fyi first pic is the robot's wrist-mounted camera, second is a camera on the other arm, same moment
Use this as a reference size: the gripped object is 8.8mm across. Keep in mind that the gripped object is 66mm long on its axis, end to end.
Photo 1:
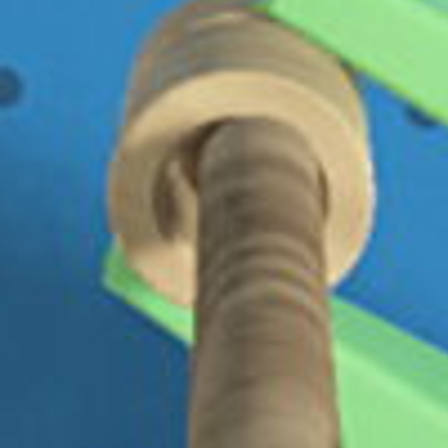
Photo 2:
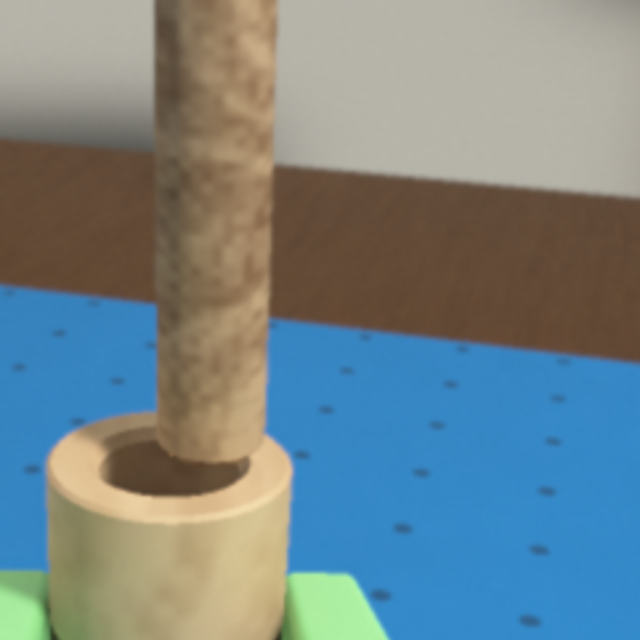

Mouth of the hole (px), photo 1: (240, 200)
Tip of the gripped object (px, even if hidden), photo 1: (258, 165)
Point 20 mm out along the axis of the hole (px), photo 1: (235, 305)
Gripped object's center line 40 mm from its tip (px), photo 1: (264, 418)
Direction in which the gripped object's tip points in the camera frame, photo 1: [-0.02, -0.36, 0.93]
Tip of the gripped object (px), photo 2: (210, 447)
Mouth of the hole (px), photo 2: (169, 459)
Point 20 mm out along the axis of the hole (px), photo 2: (173, 221)
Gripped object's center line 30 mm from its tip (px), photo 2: (214, 76)
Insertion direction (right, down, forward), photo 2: [-0.03, 0.91, 0.41]
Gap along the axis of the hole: 1.0 mm
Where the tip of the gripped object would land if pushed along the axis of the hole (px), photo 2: (210, 458)
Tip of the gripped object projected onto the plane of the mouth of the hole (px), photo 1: (258, 160)

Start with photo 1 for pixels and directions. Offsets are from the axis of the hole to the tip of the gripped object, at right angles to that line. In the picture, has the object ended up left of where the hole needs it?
No

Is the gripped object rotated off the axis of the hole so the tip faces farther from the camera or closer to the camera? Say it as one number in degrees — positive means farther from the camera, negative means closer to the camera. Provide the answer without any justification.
-1.7

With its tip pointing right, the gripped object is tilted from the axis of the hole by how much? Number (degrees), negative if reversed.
-1.1

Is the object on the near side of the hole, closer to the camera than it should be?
Yes

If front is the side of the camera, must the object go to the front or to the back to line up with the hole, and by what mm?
To the back, 3.2 mm.
